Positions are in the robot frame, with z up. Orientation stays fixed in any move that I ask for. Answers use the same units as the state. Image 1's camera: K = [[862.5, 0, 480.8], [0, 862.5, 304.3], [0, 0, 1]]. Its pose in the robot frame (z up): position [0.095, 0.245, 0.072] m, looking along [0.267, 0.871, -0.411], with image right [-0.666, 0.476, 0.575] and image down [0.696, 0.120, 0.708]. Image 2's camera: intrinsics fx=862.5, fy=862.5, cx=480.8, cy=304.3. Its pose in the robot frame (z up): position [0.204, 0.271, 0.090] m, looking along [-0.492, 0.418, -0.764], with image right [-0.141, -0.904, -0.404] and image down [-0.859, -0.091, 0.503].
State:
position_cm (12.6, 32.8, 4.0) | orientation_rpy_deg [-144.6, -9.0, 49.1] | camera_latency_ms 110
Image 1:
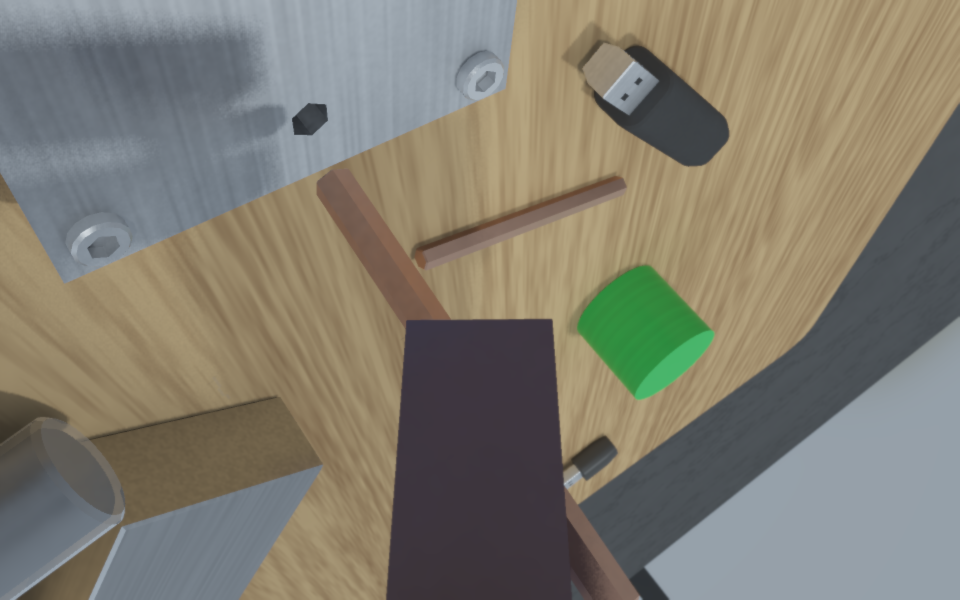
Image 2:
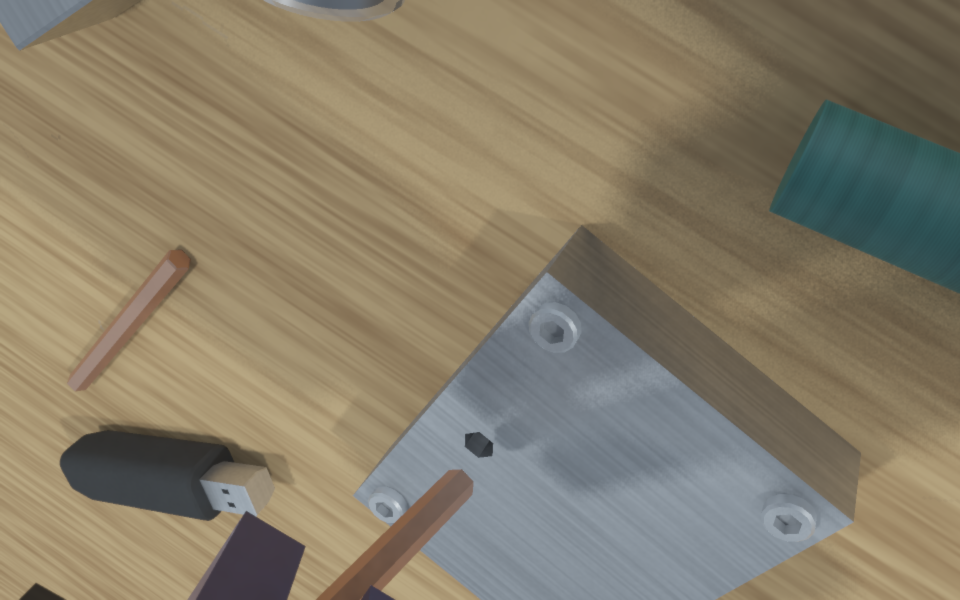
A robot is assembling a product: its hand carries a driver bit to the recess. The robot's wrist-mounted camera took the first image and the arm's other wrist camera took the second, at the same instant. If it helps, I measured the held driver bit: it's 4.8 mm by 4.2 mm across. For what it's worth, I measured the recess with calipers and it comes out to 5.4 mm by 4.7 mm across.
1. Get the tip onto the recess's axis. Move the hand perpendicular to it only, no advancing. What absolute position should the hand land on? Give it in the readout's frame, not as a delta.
(12.4, 33.0, 4.0)
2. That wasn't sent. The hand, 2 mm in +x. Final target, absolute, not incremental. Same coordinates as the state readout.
(12.8, 32.8, 4.0)
